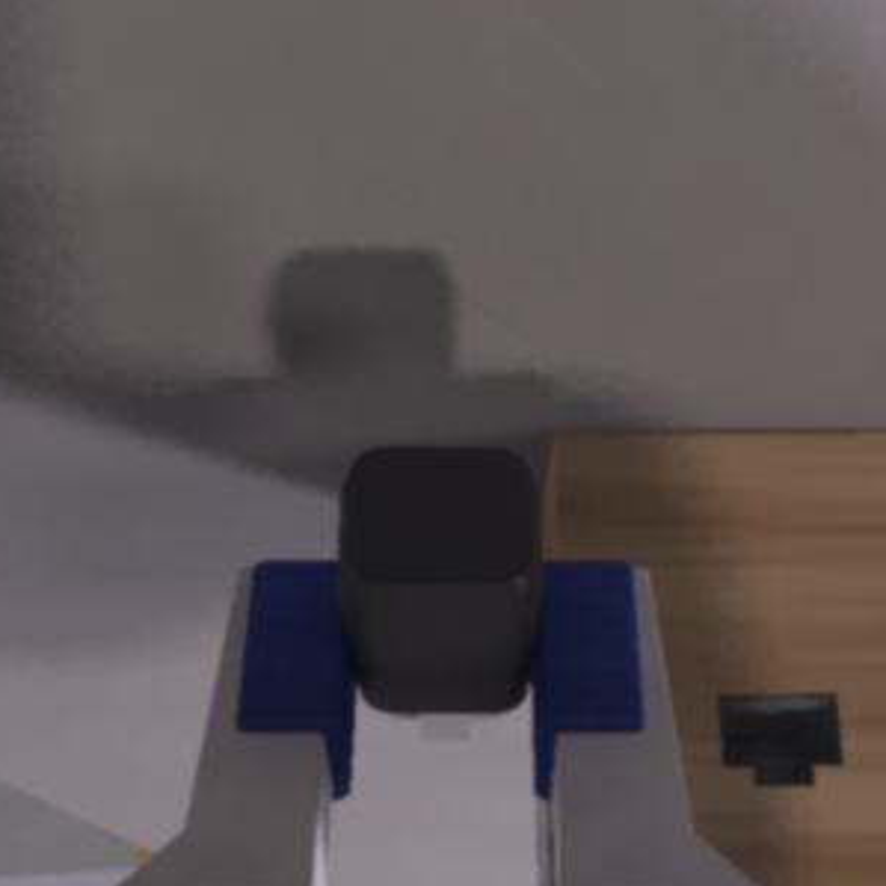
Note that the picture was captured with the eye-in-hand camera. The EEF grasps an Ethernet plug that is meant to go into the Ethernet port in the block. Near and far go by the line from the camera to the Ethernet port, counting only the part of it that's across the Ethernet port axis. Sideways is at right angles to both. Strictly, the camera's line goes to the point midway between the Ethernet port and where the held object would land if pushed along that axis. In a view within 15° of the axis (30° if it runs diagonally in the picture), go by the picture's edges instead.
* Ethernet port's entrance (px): [780, 730]
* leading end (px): [445, 691]
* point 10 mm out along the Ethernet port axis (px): [801, 704]
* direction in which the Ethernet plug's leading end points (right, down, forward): [-0.01, 0.30, 0.95]
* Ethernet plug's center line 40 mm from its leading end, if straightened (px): [455, 549]
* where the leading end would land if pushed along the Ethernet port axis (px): [445, 697]
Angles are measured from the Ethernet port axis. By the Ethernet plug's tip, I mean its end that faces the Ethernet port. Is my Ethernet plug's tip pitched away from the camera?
Yes.
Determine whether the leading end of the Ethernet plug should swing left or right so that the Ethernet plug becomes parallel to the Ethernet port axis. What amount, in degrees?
left, 1°
